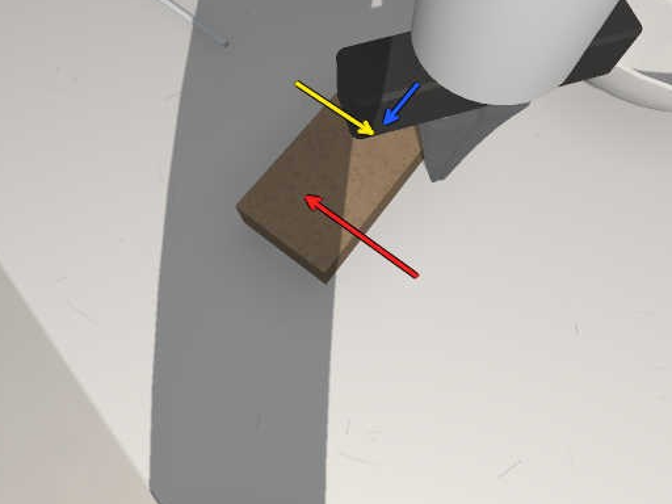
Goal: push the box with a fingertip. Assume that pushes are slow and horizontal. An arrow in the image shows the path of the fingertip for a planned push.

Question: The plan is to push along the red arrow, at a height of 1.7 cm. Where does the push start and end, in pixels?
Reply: From (415, 275) to (307, 197)

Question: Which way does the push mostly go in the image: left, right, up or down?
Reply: left

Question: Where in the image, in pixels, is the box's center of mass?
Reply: (345, 168)

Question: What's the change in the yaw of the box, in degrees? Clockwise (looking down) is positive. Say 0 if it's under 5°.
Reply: 31
